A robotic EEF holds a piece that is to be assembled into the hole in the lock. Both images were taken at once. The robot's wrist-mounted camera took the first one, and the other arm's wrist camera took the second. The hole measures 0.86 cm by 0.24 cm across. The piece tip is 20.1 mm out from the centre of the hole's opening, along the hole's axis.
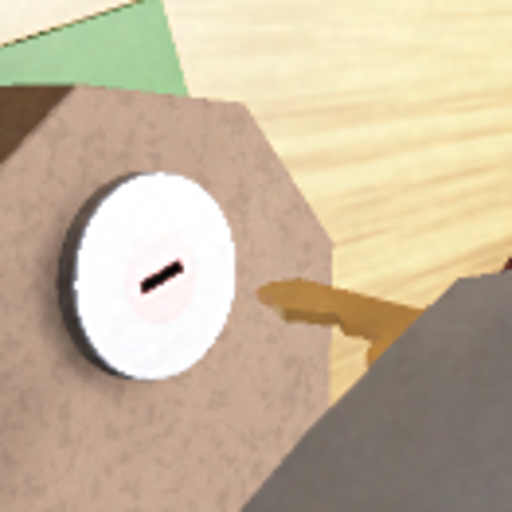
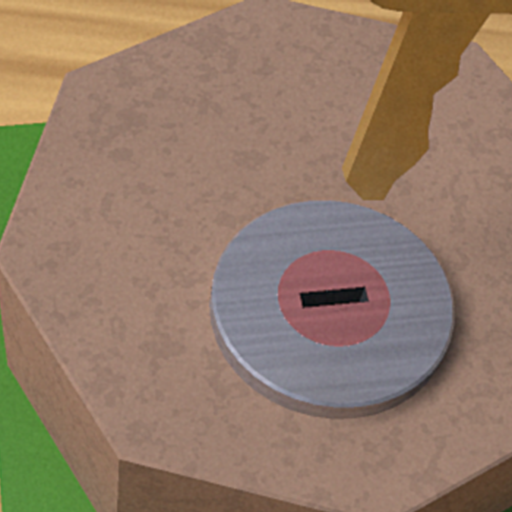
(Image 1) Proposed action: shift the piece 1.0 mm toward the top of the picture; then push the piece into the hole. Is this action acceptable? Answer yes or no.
No. Tilt the piece's tail end 7 degrees toward the top of the picture and 4 degrees to the far side, pivoting on its tip. Then make that move, and slide it straight in.
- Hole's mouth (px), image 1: (161, 276)
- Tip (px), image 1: (263, 292)
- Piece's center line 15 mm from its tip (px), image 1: (343, 314)
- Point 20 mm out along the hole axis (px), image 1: (265, 285)
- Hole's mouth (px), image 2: (334, 297)
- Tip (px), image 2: (371, 193)
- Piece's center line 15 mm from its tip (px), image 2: (415, 92)
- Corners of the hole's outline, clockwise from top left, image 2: (298, 292), (365, 286), (369, 302), (302, 308)
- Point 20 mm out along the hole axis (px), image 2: (365, 200)
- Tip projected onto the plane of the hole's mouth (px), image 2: (339, 291)
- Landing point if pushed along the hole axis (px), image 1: (159, 283)
